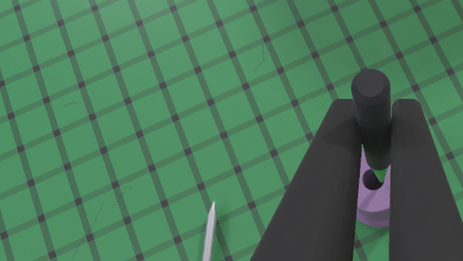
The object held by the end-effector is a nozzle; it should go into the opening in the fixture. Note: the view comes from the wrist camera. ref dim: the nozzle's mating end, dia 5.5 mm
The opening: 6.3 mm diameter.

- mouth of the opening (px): (373, 179)
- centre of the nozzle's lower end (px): (381, 180)
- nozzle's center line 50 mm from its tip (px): (374, 120)
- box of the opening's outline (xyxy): [362, 168, 384, 190]
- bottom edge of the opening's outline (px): (373, 190)
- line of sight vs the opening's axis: 11°
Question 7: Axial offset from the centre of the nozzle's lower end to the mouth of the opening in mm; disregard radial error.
Hard to tell when looking along the axis: roughly 0 to 7 mm. A look from the side would settle it.
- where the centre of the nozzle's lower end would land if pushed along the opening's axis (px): (382, 181)
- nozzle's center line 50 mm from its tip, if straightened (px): (361, 136)
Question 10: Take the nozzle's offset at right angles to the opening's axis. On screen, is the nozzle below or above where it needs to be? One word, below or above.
below
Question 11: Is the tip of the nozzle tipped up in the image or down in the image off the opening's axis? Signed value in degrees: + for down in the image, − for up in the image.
4
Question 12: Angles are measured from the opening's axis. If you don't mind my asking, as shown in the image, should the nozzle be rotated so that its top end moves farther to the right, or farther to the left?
Its top end should move 3° farther to the left.
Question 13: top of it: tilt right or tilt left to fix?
left
